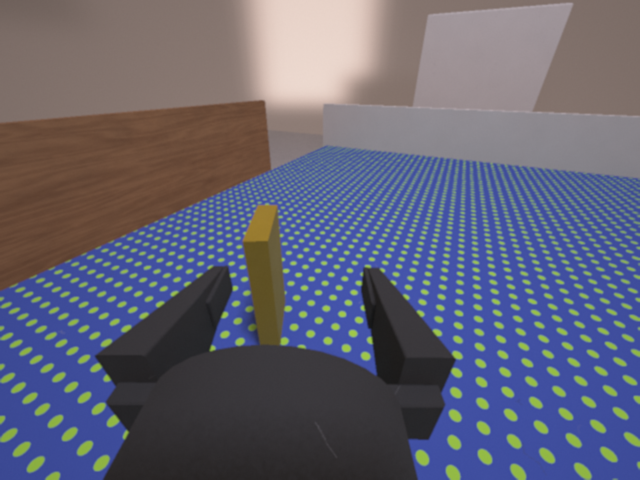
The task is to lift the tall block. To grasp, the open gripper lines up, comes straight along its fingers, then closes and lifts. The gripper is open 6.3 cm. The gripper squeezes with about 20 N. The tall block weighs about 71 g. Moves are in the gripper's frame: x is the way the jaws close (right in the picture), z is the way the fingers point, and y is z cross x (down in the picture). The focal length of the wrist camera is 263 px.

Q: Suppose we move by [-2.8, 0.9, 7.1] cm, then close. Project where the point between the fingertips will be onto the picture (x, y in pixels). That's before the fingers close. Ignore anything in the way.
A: [266, 225]

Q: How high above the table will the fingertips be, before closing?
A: 9.0 cm

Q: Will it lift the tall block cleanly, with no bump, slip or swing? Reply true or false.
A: true

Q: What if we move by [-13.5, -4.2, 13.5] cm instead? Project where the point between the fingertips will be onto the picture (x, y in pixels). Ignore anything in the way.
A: [146, 134]

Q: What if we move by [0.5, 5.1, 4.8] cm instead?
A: [311, 290]
